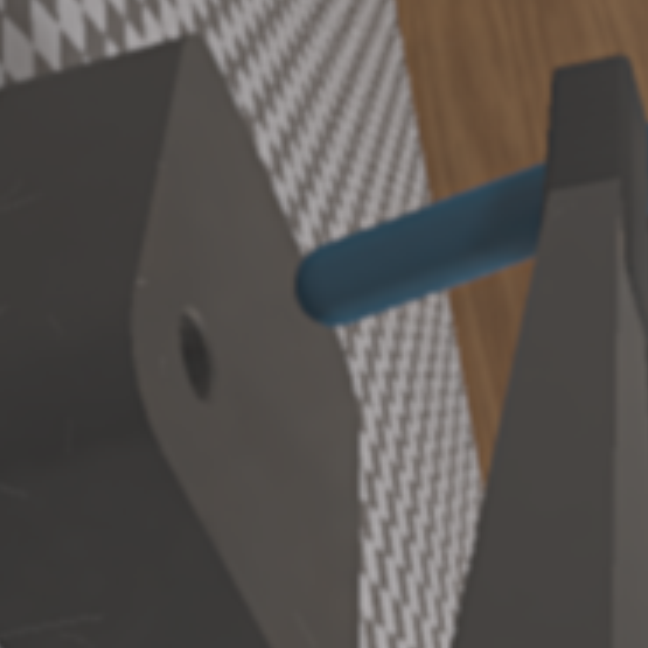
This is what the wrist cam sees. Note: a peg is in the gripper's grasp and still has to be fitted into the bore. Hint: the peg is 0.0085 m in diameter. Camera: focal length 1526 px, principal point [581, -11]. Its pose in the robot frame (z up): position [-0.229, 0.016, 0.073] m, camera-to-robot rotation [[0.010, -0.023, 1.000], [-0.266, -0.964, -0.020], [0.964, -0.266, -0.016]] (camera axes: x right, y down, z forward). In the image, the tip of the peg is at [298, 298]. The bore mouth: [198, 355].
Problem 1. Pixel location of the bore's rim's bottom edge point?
[208, 400]

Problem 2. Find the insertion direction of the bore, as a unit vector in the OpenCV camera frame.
[-0.96, 0.27, 0.02]

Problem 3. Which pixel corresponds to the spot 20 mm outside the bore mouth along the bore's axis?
[390, 303]

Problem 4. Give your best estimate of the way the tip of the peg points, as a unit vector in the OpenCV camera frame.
[-0.93, 0.35, 0.06]

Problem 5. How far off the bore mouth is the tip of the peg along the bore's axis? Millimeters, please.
11.6 mm

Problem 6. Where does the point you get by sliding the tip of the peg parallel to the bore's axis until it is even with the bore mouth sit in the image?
[185, 328]

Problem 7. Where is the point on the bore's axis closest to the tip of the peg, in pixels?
[309, 325]

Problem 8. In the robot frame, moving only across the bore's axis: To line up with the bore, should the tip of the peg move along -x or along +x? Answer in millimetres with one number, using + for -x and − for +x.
-1.6

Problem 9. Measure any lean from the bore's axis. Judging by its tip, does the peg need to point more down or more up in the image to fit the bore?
up

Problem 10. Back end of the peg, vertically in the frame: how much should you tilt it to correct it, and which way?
5°, down

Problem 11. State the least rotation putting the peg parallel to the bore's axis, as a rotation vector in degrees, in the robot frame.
[5, 2, 0]

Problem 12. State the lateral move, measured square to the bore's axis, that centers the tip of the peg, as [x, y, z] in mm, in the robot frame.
[1.6, -3.2, 0.0]

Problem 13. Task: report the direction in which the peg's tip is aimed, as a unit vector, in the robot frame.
[0.04, -0.09, -0.99]
